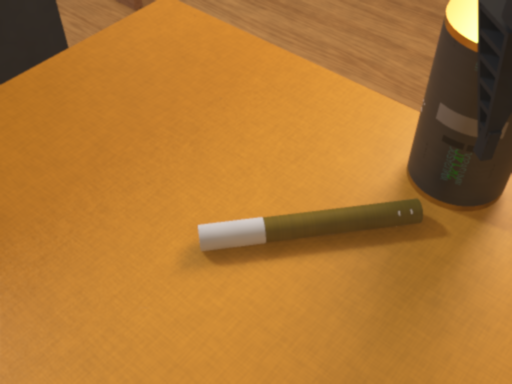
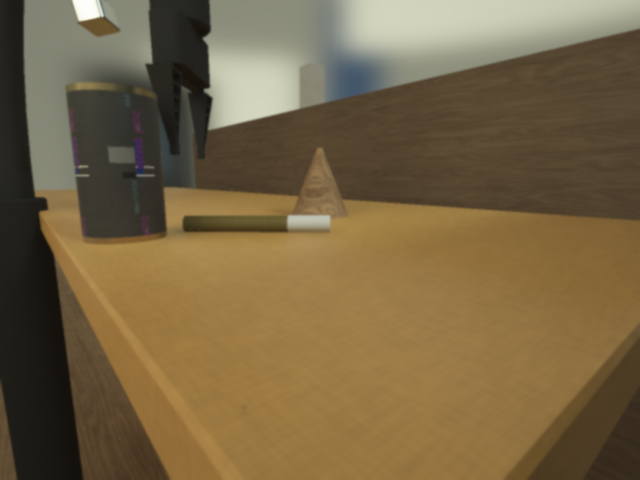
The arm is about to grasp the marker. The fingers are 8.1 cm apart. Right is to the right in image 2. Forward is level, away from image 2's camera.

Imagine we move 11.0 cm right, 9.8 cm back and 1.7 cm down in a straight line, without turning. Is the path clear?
Yes
